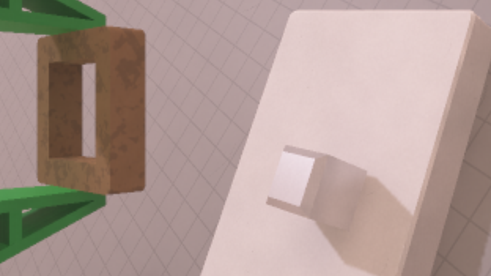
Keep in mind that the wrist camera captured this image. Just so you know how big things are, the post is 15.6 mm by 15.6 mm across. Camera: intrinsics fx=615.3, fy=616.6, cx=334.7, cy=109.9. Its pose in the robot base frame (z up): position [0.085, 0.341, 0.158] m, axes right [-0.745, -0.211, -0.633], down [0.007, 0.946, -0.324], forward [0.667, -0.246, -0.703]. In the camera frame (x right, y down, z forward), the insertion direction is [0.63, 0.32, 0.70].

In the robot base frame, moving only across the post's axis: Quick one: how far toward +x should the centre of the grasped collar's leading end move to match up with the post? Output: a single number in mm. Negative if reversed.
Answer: -3.3

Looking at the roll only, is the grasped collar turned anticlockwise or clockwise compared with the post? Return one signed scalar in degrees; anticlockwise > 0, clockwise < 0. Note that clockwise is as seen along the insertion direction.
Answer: 6.8

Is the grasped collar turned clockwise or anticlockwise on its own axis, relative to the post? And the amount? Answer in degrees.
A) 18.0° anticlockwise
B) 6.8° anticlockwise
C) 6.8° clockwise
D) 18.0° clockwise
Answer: B

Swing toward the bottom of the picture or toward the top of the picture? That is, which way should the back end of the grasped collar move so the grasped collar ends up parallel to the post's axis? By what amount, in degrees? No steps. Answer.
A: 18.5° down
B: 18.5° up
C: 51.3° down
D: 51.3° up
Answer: B

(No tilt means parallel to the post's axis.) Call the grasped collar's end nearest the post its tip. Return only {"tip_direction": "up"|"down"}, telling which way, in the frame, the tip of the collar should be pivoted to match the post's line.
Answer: {"tip_direction": "down"}

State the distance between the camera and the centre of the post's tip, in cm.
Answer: 15.0 cm

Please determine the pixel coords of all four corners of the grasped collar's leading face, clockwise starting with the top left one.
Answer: (71, 41), (146, 28), (146, 191), (71, 179)

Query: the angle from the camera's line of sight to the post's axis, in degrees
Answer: 46.6°

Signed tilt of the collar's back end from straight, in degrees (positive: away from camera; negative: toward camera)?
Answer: -3.8°

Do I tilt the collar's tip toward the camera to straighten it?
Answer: Yes.

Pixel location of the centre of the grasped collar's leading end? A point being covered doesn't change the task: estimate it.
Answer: (105, 110)

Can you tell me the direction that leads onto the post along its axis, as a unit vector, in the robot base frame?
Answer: [0.00, 0.00, -1.00]

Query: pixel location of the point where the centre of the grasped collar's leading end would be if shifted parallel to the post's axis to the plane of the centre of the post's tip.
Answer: (282, 174)

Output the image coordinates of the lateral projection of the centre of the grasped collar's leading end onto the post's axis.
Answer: (113, 113)

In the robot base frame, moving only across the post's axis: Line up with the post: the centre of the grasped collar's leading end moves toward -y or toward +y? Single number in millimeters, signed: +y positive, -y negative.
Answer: 0.7

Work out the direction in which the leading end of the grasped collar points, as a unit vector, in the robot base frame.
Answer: [0.01, -0.32, -0.95]

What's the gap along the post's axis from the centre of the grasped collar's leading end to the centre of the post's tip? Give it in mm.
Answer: 48.3 mm

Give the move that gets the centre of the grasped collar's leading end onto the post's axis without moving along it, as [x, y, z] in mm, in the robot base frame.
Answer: [-3.3, 0.7, 0.0]

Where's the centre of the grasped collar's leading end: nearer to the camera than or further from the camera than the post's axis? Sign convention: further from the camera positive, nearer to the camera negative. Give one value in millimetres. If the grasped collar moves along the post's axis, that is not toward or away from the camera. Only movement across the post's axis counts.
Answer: 3.3

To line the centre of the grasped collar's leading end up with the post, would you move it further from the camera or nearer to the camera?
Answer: Nearer

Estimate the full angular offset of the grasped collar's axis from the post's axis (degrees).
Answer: 18.9°
